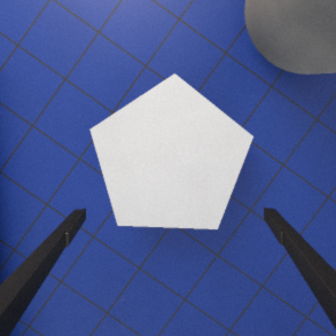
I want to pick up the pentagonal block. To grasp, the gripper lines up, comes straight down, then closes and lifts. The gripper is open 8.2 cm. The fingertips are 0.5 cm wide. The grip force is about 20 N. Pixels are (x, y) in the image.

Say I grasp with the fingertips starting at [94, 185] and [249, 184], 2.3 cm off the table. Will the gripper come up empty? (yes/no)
no
